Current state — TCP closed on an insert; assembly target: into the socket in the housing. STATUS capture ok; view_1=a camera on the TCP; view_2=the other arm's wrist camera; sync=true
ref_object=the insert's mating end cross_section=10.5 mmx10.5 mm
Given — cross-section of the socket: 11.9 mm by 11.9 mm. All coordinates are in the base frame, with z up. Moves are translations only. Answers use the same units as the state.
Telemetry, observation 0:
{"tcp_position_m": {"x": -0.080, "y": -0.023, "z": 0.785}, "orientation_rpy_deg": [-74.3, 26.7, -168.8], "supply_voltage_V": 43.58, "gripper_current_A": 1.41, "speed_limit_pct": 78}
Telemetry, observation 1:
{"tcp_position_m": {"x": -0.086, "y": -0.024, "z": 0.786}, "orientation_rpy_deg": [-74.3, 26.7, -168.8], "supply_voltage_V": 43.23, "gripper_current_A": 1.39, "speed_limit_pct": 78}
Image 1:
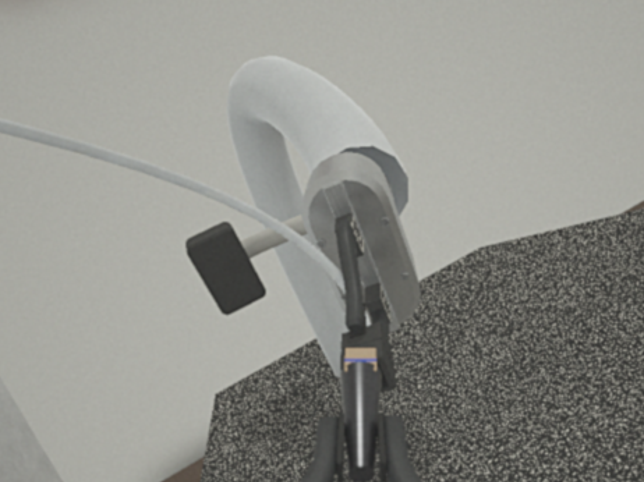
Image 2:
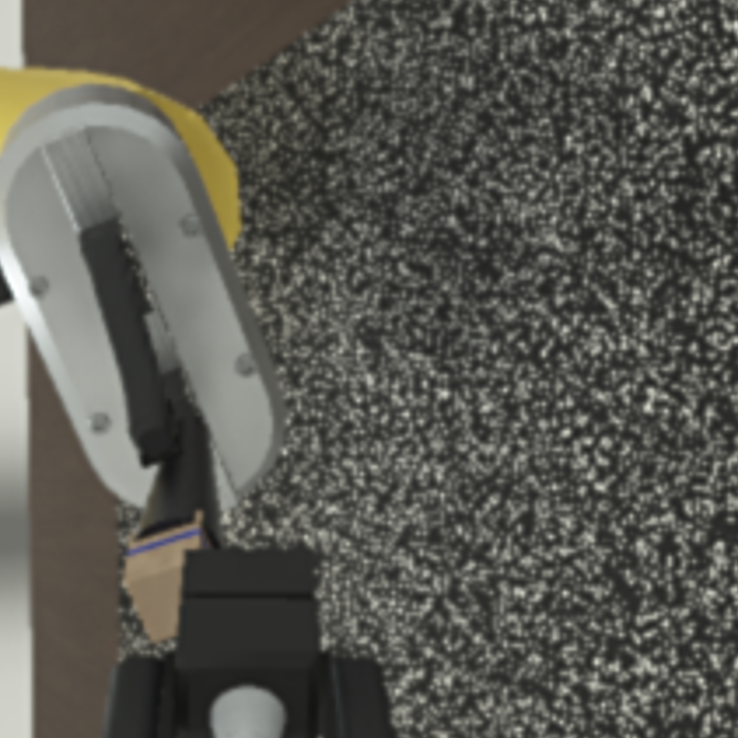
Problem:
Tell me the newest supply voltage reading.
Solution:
43.23 V

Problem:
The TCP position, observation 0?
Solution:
{"x": -0.080, "y": -0.023, "z": 0.785}
